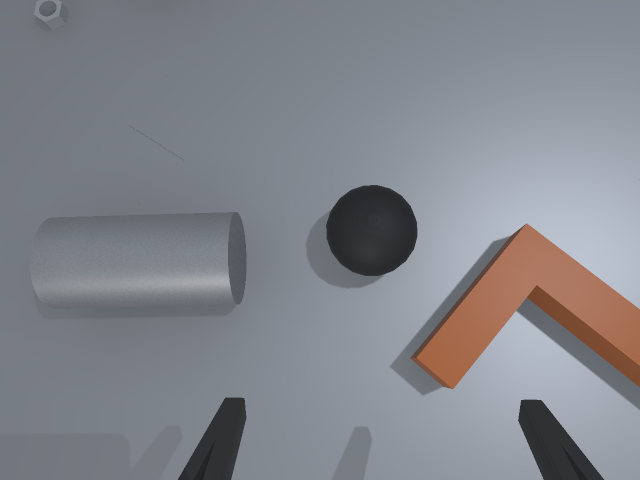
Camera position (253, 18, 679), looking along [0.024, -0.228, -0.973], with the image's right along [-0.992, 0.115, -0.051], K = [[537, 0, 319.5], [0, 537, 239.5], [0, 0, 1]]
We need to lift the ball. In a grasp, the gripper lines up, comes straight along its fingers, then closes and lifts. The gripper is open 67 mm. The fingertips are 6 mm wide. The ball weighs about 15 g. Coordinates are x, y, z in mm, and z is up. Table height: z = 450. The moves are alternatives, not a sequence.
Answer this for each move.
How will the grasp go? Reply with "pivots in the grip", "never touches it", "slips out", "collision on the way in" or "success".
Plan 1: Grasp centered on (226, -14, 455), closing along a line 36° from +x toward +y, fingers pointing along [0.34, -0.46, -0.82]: never touches it
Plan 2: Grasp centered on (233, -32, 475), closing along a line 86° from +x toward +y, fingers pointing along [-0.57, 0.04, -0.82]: success
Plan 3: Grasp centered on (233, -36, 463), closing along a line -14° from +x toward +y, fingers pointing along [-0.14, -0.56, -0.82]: success
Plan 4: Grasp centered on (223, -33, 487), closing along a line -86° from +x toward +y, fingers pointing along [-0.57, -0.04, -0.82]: never touches it
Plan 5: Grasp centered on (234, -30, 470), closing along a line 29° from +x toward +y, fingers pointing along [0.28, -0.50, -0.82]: success
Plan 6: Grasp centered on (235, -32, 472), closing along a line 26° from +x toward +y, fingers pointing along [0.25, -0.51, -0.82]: success
